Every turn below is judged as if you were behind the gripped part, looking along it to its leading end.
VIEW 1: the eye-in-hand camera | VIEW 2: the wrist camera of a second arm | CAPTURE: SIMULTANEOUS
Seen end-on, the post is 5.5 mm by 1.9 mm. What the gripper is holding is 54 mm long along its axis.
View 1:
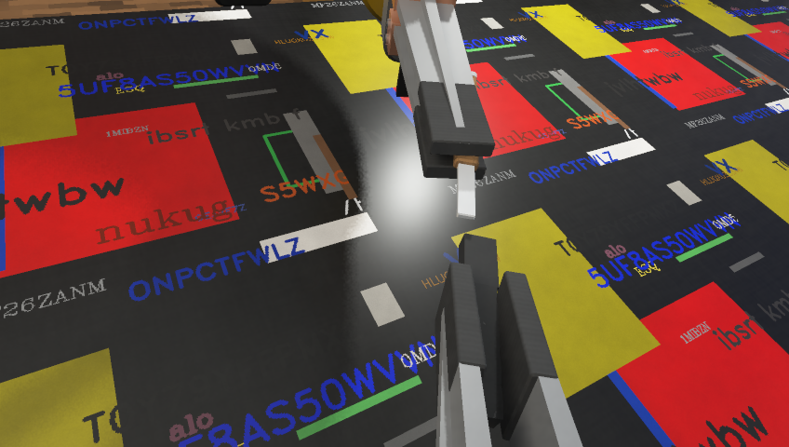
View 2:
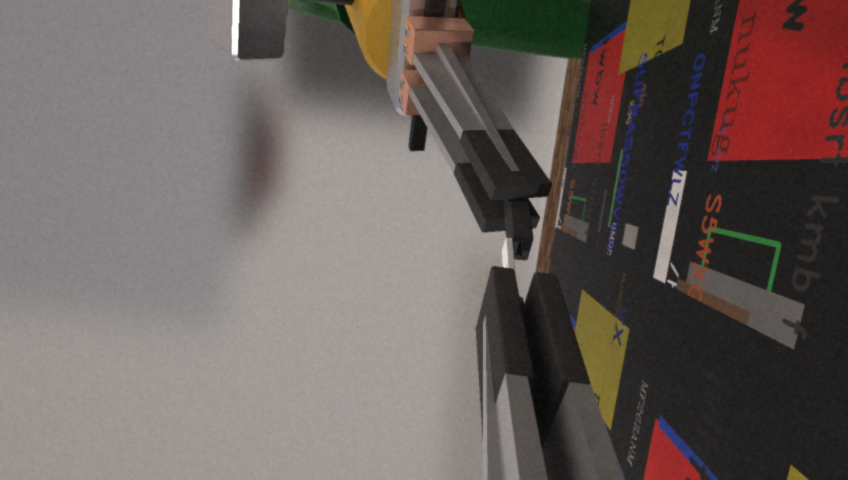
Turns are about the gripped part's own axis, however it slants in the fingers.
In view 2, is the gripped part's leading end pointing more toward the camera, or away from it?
toward
